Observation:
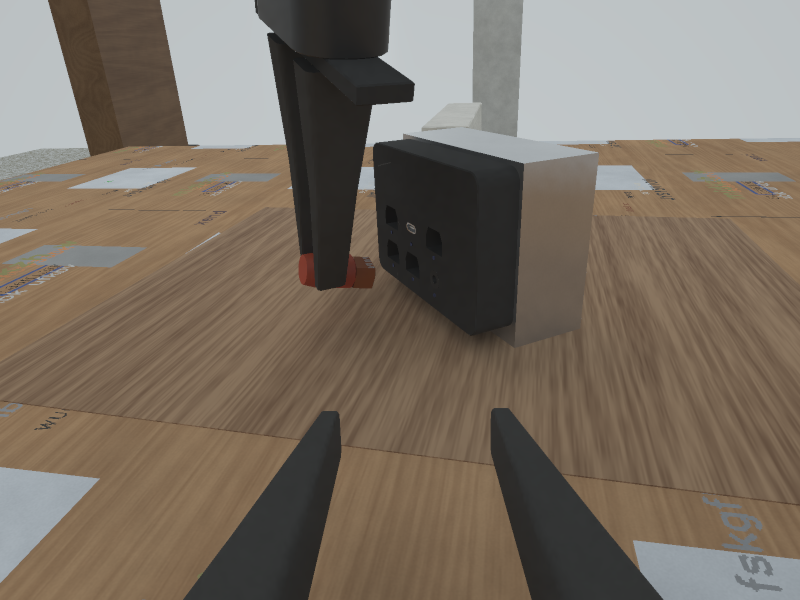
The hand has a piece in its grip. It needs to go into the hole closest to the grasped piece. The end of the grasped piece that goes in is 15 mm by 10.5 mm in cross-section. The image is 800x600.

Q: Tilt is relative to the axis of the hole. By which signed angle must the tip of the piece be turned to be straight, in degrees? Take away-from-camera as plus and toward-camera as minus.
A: -4°

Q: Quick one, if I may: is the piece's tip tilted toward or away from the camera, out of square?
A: Away

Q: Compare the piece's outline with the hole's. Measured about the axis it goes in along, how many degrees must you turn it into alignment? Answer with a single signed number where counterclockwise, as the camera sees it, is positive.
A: +15 degrees

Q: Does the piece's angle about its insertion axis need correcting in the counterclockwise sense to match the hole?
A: Yes.

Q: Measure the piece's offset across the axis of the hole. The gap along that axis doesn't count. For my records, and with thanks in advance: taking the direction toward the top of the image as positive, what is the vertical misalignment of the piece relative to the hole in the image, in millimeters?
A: +0.9 mm

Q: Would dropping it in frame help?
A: Yes

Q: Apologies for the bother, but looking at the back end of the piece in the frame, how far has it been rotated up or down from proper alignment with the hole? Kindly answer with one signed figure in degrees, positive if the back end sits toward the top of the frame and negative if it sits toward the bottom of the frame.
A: +12°

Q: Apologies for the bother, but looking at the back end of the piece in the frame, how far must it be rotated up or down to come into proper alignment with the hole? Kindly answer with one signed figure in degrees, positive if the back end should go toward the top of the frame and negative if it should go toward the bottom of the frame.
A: -12°
